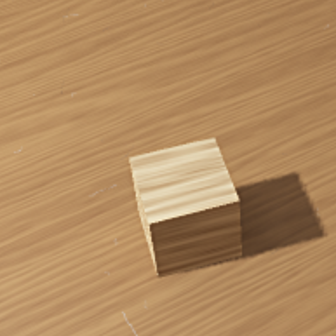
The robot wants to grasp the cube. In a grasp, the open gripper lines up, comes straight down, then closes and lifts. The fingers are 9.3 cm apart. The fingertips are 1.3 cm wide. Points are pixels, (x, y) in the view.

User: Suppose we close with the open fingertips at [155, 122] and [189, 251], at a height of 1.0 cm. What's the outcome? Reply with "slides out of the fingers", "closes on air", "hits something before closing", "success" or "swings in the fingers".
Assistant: hits something before closing
